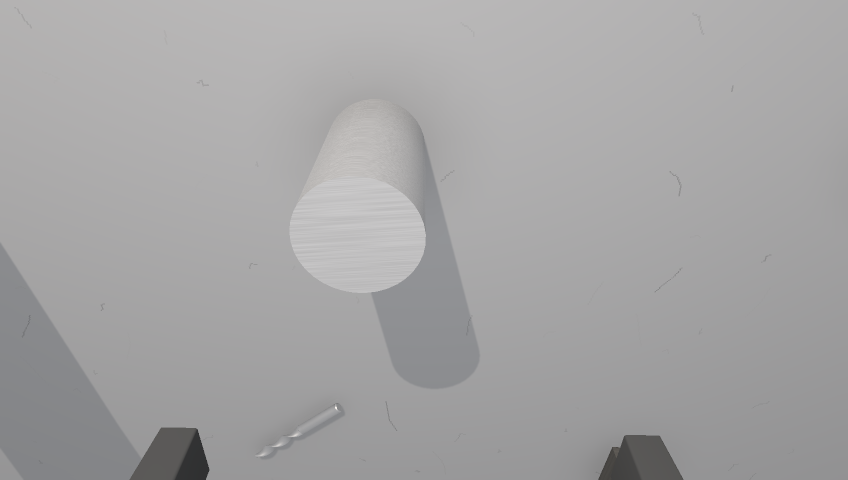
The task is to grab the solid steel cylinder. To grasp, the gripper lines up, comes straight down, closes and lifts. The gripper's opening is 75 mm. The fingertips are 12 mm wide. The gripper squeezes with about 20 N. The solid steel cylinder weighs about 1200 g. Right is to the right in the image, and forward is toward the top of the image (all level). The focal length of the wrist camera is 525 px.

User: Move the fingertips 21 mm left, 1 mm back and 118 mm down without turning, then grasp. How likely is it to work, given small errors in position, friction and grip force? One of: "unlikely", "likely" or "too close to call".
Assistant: too close to call

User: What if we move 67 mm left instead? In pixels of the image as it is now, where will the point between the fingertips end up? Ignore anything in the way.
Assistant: (43, 453)

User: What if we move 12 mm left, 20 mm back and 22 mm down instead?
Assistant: (363, 427)

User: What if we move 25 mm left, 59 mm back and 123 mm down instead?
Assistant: (362, 296)

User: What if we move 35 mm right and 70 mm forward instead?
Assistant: (715, 51)

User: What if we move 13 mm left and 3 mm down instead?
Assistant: (343, 439)

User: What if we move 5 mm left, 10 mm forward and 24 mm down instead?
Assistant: (389, 324)
